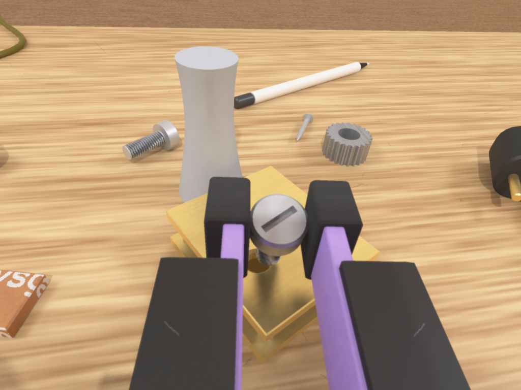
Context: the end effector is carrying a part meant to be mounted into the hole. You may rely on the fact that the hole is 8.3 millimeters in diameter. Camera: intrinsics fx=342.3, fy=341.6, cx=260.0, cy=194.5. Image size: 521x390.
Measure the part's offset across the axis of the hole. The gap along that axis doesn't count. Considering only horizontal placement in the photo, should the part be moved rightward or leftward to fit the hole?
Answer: It should be moved leftward.
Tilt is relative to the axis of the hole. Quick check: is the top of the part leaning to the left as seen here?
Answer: No.
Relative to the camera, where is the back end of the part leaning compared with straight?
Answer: Toward the camera
